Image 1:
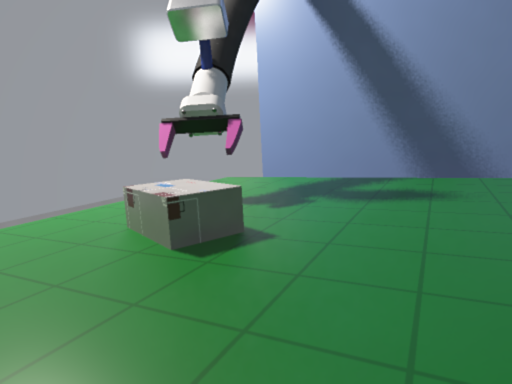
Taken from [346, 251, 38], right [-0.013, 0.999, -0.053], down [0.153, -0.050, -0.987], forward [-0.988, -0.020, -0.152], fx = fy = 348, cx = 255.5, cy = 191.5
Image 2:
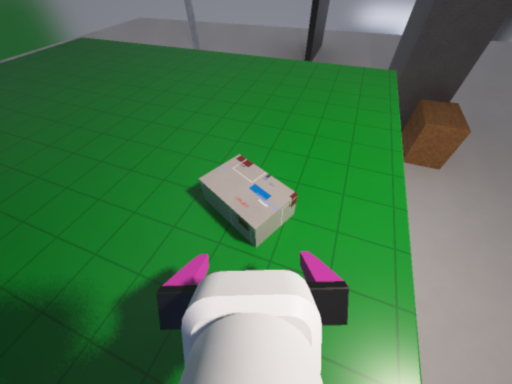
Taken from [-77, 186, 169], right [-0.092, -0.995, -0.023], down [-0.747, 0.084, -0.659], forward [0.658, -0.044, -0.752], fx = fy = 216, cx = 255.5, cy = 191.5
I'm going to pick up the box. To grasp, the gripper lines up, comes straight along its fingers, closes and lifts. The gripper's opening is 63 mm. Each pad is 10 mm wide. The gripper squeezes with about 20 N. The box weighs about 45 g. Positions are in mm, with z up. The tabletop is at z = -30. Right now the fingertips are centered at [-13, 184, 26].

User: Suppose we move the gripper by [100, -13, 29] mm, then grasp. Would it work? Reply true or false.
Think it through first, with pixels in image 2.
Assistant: Open fingertips: [223, 138] and [293, 136]
Their height above the table: 85 mm
Way in: clear.
Between the pads: nothing. They close 61 mm to the side of it.
Answer: false
